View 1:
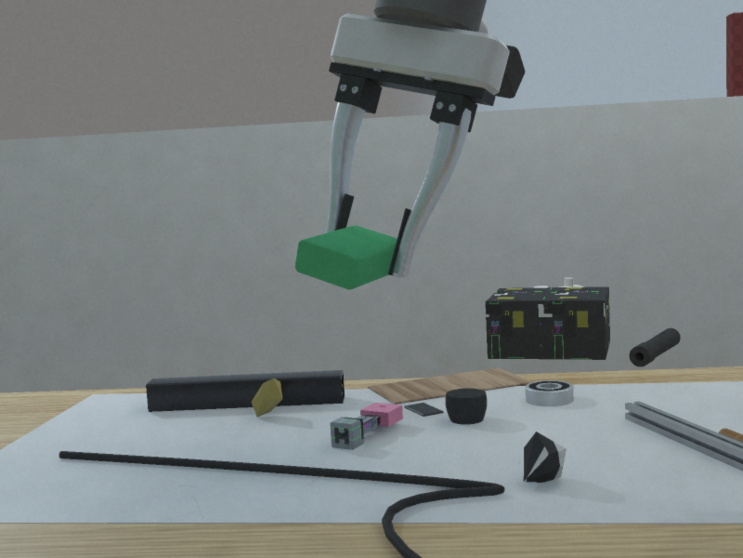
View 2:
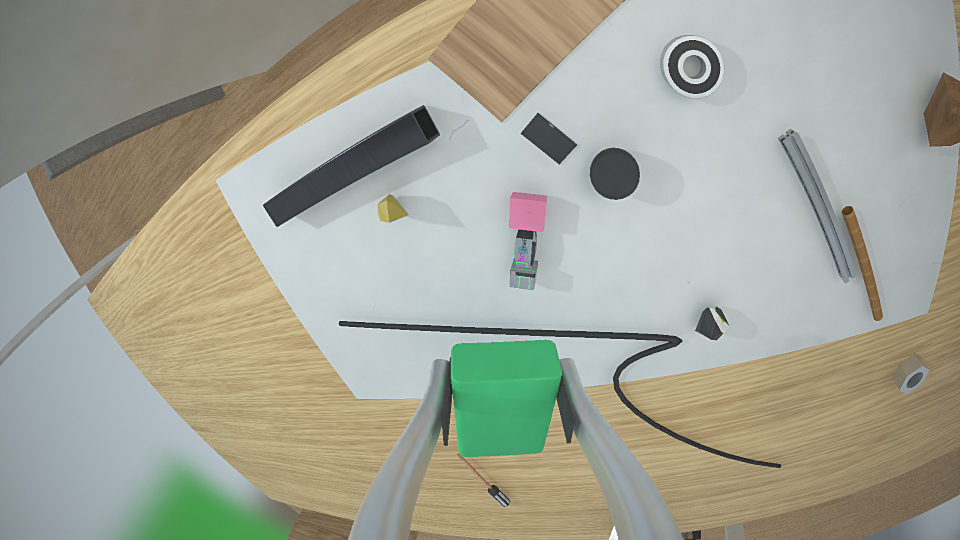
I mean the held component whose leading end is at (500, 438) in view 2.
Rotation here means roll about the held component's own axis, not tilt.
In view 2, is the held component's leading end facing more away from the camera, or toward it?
Away
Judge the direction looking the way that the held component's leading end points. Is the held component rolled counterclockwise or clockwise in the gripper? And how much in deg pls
Counterclockwise, 3°
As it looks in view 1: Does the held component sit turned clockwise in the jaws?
Yes
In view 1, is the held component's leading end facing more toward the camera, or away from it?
Toward
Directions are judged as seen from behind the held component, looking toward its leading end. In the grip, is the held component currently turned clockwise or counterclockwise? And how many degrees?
Counterclockwise, 3°
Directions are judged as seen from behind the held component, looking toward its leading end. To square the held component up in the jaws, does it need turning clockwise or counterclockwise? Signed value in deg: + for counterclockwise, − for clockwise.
-3
